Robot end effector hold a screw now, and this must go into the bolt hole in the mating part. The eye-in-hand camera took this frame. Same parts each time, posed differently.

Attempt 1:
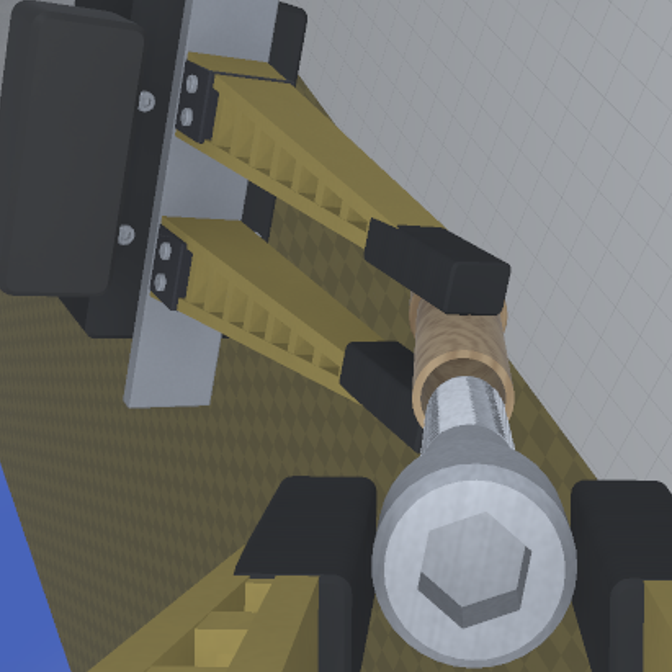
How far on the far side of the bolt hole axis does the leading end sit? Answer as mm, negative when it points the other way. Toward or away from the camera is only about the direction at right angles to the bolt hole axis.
0
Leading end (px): (465, 413)
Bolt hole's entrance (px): (463, 398)

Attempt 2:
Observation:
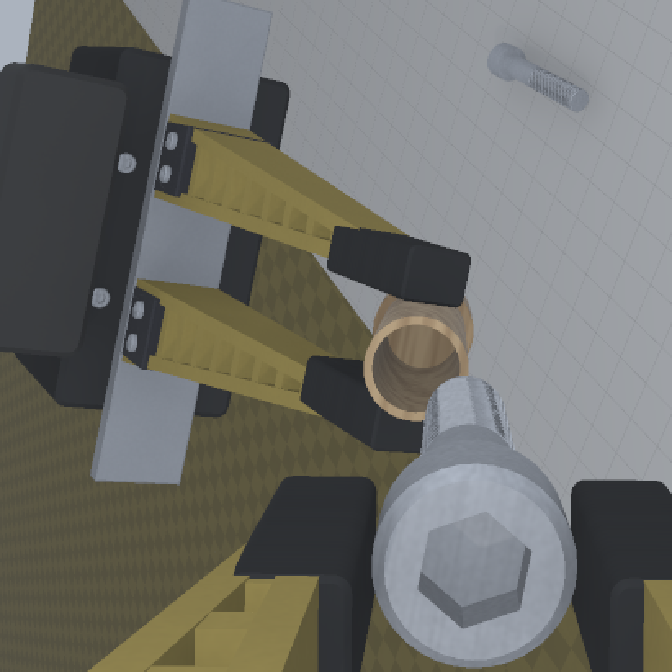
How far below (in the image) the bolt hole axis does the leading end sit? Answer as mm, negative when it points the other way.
7
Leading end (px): (465, 413)
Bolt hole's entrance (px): (416, 368)

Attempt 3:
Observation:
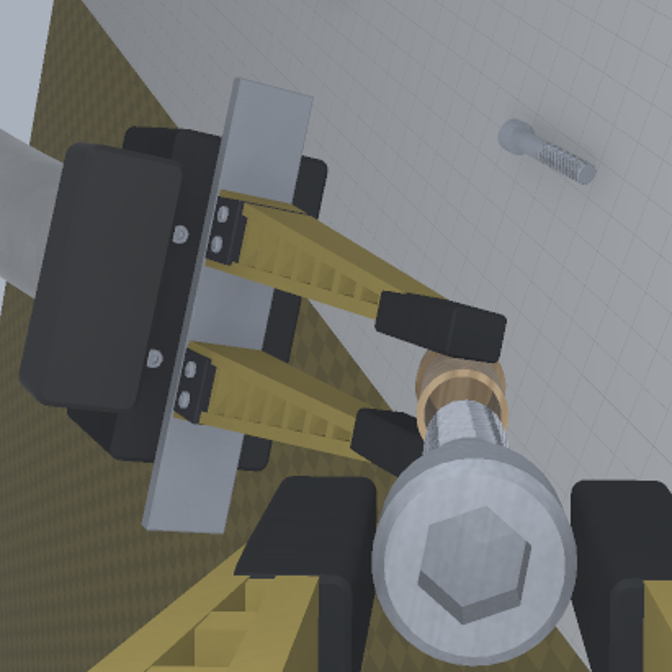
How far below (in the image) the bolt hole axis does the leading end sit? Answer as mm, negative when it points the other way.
0
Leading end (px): (465, 438)
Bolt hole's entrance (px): (462, 415)

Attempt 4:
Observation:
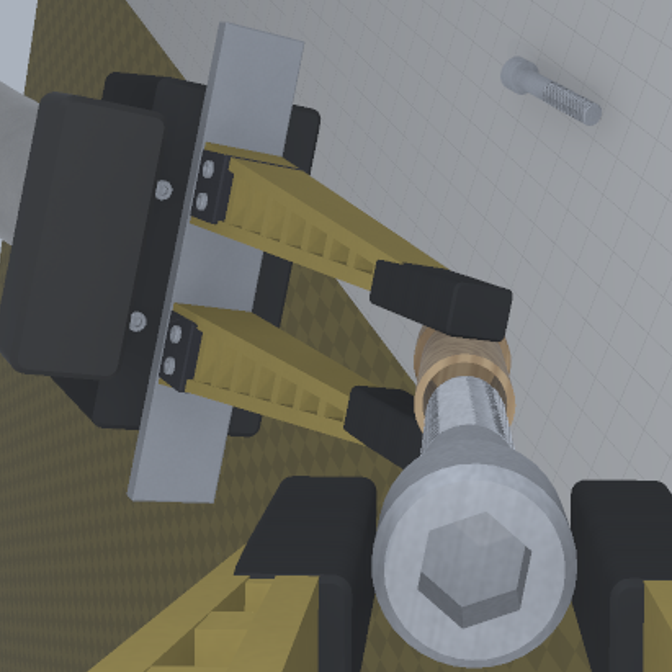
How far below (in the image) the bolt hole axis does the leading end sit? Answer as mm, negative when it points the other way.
0
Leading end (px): (465, 413)
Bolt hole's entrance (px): (464, 404)

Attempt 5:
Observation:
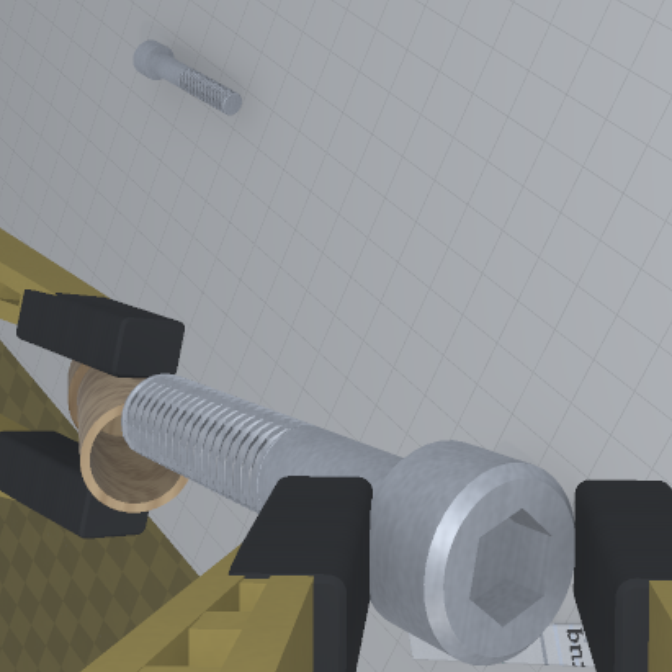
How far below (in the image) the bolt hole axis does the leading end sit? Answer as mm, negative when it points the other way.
-7
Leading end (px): (159, 414)
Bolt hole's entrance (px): (138, 457)

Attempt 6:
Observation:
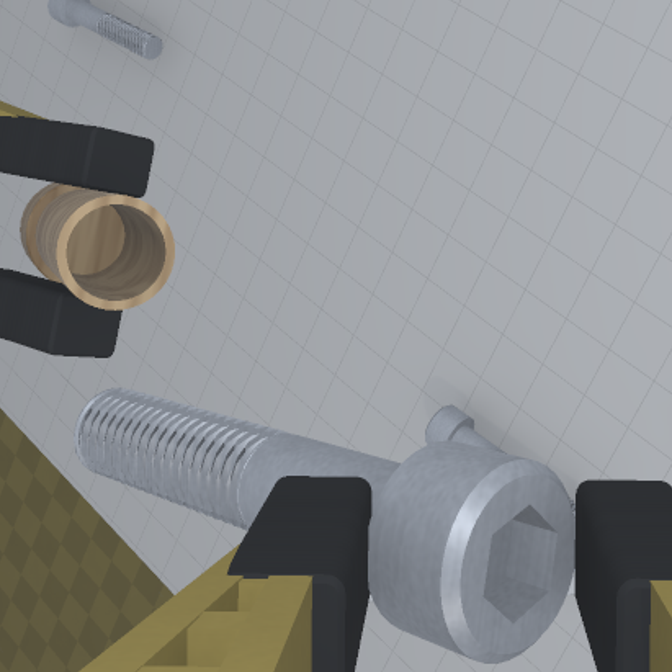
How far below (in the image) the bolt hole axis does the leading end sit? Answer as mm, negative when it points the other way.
23
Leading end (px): (112, 430)
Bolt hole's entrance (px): (116, 252)

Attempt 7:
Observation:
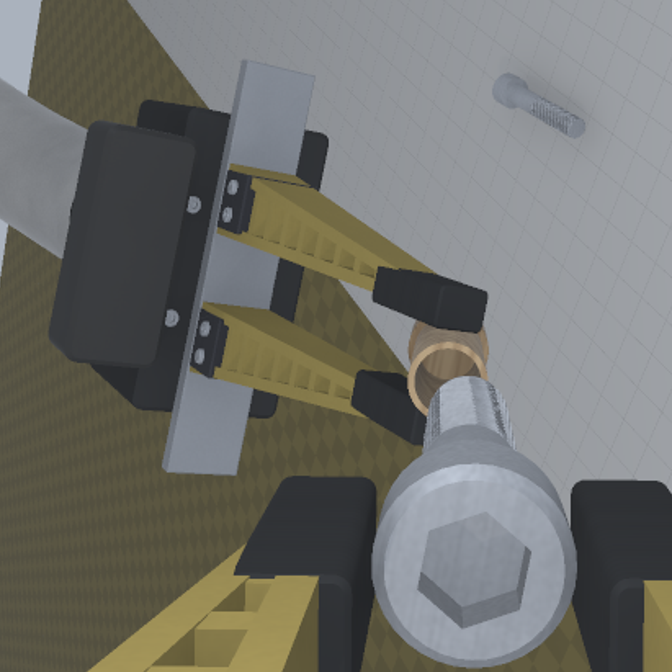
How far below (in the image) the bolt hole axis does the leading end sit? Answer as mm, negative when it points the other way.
-5
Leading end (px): (467, 413)
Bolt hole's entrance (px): (447, 382)

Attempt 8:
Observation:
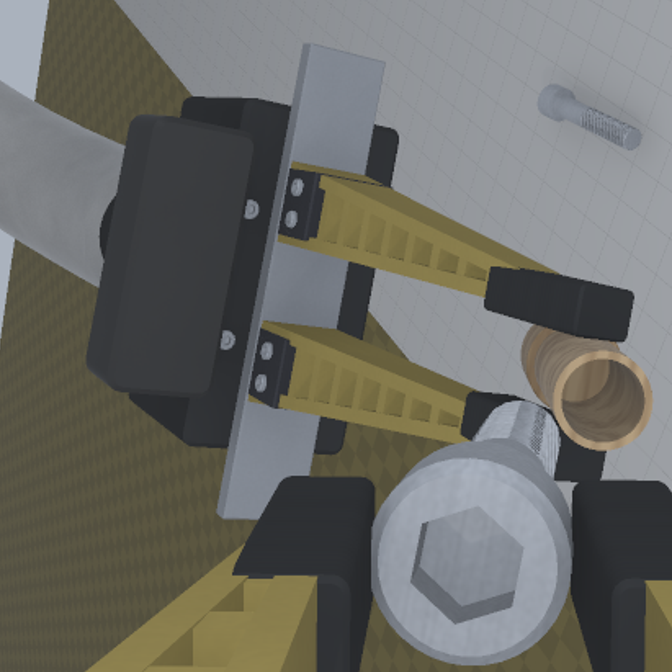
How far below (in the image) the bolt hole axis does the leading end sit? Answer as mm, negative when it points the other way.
4
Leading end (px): (520, 439)
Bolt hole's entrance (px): (603, 400)
